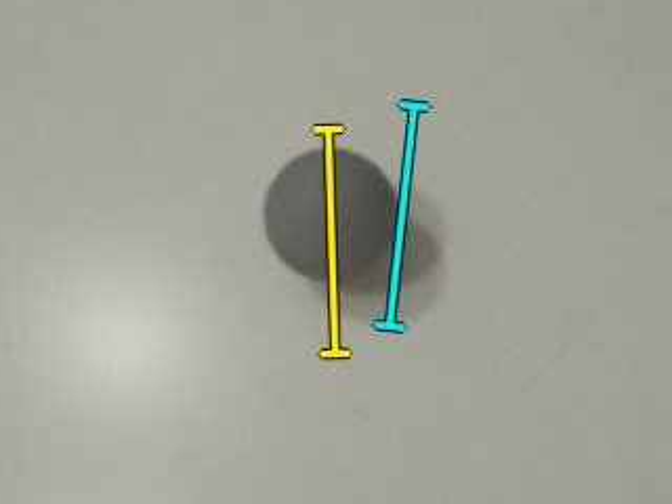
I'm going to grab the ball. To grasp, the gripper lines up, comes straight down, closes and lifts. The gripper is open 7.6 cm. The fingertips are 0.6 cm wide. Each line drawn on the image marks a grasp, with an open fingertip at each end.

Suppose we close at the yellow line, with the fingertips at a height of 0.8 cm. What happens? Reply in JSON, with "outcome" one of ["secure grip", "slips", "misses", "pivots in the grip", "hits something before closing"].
{"outcome": "secure grip"}
